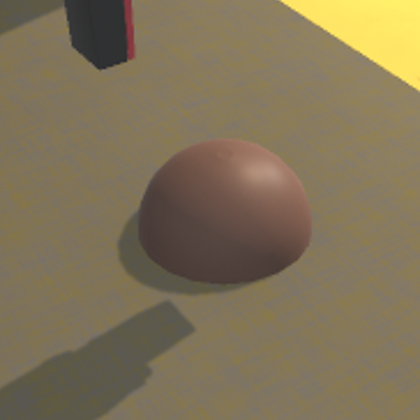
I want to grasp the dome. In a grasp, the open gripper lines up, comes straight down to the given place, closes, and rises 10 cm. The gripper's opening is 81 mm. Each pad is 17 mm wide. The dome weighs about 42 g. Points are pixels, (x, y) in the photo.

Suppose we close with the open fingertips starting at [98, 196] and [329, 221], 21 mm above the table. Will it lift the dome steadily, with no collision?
No
